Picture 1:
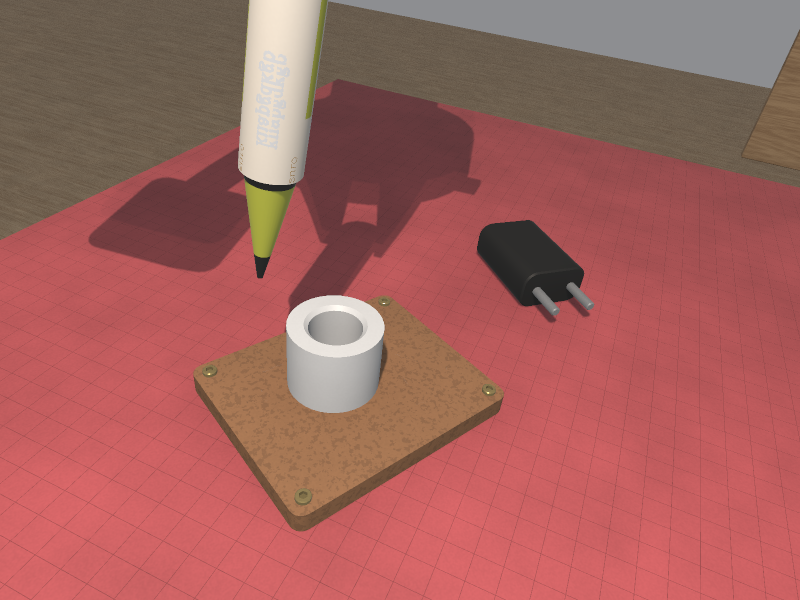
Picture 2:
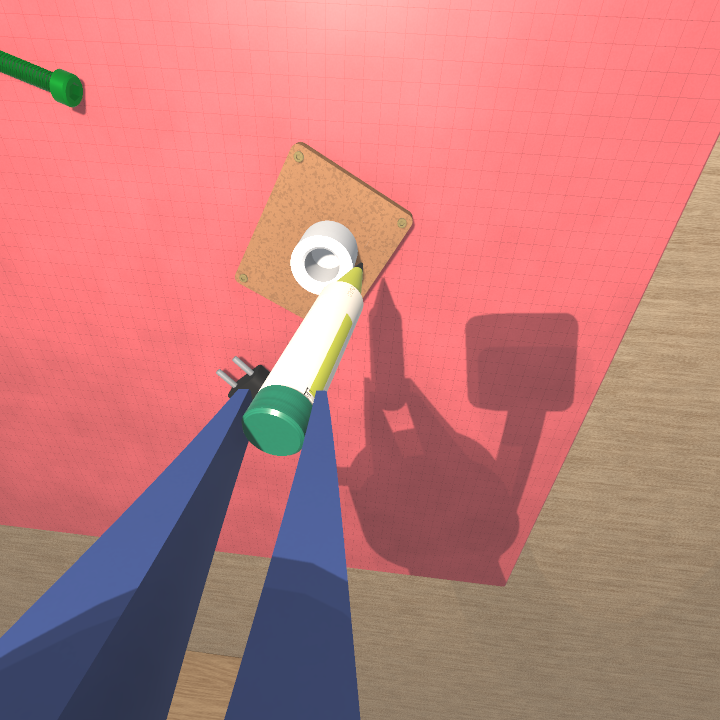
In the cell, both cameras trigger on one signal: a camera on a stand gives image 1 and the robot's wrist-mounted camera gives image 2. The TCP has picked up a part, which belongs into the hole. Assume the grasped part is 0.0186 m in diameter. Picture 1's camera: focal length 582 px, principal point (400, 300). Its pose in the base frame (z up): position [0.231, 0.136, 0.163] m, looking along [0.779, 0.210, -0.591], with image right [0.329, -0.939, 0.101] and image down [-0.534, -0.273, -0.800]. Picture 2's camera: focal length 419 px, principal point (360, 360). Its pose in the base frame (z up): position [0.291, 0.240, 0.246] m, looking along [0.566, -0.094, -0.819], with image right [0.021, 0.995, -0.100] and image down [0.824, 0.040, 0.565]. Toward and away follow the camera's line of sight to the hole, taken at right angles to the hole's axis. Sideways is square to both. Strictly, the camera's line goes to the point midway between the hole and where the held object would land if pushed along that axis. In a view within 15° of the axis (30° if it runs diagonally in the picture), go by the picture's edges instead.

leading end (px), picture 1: (260, 277)
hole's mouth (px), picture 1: (335, 324)
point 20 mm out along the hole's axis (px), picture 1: (338, 276)
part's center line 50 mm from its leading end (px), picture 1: (275, 130)
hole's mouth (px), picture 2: (321, 266)
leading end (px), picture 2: (361, 264)
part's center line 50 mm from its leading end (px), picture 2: (334, 316)
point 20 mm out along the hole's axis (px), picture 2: (314, 281)
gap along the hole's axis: 17.8 mm
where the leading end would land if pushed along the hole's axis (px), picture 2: (364, 251)
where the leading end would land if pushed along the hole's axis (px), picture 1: (262, 319)
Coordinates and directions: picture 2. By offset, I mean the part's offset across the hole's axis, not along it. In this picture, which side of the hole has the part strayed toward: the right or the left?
It has strayed toward the right.
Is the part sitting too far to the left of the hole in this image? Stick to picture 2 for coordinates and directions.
No
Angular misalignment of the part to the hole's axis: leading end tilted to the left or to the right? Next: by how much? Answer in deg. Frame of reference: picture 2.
right, 6°
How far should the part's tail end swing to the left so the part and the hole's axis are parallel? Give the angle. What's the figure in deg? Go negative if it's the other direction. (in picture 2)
-6
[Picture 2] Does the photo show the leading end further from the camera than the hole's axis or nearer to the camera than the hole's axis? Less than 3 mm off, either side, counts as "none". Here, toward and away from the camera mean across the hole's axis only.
nearer
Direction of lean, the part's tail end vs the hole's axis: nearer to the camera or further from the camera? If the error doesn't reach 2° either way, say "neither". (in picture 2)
further
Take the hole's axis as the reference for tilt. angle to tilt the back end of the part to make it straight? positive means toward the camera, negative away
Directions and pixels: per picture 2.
+5°
